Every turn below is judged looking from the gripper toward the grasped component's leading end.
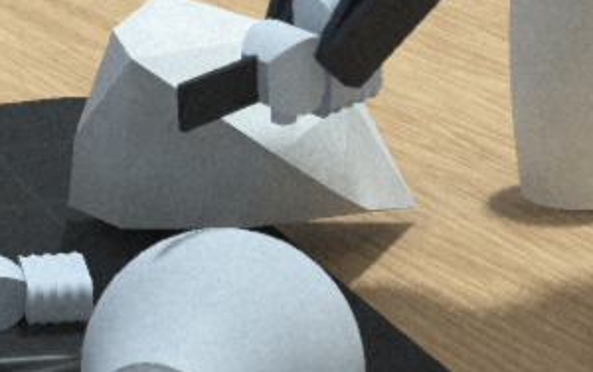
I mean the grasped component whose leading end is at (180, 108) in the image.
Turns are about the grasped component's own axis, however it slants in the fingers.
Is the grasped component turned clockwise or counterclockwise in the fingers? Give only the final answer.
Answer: Counterclockwise
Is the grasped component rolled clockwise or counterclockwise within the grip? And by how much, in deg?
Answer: Counterclockwise, 12°
